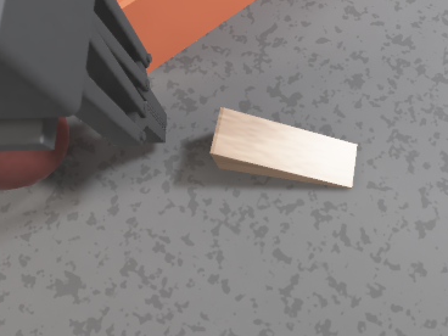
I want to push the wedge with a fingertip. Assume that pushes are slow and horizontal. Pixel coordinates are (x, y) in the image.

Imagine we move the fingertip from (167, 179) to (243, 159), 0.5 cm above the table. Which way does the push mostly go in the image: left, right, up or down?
right

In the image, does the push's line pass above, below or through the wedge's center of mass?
Through it

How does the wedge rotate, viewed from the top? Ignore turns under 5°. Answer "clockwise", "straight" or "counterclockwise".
straight
